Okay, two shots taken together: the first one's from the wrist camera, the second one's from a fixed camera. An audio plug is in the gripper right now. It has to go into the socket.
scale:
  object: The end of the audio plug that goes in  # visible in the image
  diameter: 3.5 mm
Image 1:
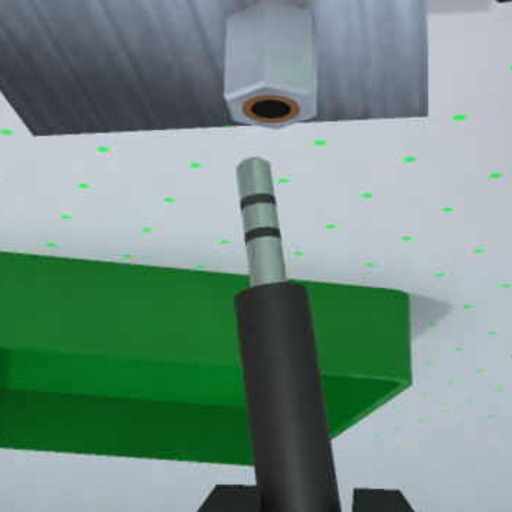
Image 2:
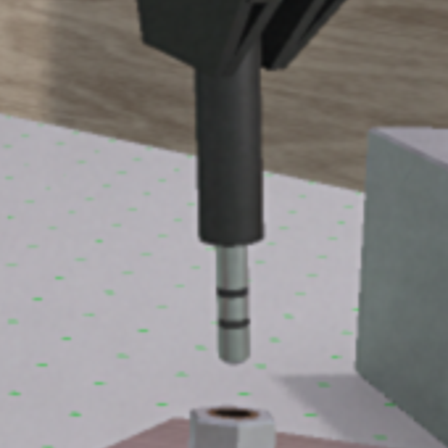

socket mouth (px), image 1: (270, 109)
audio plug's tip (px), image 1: (252, 162)
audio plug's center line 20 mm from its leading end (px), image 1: (279, 356)
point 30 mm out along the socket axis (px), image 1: (264, 405)
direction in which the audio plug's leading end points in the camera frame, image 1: [-0.11, -0.91, 0.39]
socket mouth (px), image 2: (233, 413)
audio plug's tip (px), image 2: (234, 361)
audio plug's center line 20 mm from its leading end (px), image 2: (230, 183)
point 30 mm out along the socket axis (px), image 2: (246, 138)
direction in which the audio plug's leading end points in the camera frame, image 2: [0.03, 0.95, 0.31]
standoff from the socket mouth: 5.4 mm
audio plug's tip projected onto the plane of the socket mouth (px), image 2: (231, 409)
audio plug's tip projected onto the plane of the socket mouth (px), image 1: (253, 114)
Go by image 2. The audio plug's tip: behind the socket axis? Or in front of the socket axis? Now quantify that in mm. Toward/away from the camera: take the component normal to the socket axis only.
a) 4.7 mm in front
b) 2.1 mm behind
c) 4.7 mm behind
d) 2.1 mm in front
b
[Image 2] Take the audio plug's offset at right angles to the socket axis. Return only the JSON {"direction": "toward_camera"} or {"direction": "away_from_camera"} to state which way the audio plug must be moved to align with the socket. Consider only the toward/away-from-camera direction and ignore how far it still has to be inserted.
{"direction": "toward_camera"}
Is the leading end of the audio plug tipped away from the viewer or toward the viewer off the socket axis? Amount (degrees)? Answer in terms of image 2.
8 degrees away
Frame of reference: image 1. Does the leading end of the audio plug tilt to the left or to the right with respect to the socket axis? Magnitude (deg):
9 degrees left
